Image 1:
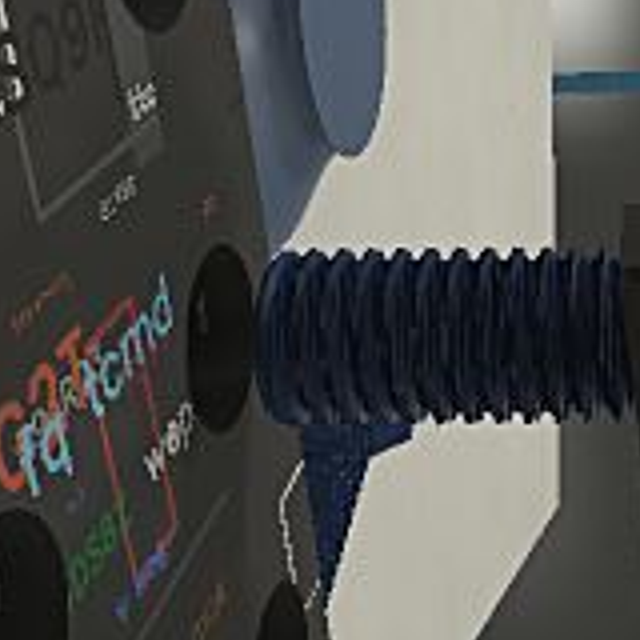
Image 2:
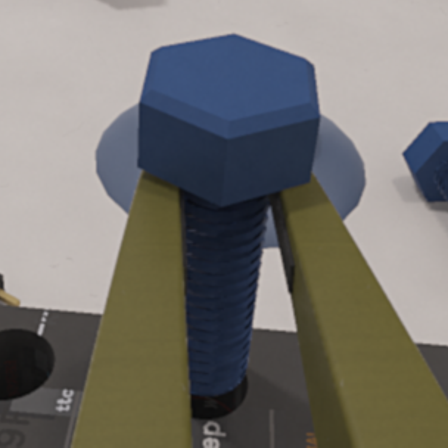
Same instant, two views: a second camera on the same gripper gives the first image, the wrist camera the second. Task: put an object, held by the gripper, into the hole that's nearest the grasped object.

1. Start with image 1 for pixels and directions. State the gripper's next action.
It's lined up and straight, so push it straight in.
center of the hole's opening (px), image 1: (223, 338)
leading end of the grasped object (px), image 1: (281, 337)
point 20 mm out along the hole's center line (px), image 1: (403, 336)
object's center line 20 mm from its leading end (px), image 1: (462, 335)
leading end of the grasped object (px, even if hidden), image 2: (204, 362)
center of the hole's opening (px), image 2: (203, 381)
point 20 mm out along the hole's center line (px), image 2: (208, 320)
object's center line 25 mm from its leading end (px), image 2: (212, 282)
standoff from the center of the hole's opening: 7 mm
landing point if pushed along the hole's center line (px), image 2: (203, 381)
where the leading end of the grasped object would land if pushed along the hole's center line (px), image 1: (223, 337)
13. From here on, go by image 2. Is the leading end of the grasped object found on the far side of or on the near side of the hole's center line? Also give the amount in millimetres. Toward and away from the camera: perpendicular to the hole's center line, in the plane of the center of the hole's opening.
0 mm
